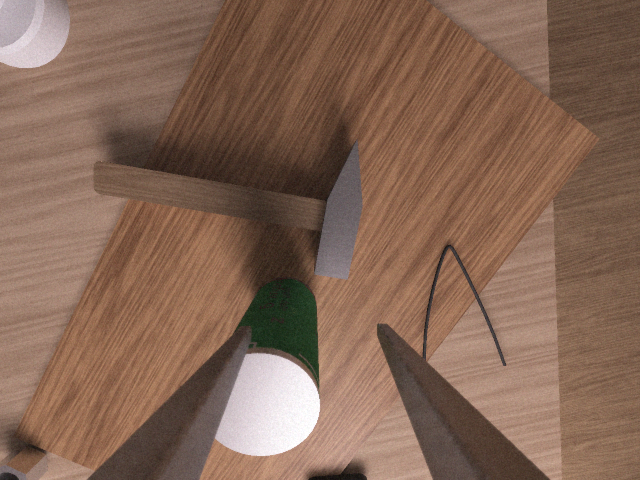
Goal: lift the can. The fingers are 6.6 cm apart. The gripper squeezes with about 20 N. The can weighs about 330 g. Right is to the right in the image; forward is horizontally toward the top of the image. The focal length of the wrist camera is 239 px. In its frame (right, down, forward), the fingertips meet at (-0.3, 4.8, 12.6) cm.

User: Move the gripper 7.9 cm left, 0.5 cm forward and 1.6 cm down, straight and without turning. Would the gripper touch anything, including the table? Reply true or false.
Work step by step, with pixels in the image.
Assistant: Path of the gripper's tip: (314, 330) to (179, 309)
Height above the table: 12.1 cm to 10.4 cm
Nothing is in the way.
Answer: false
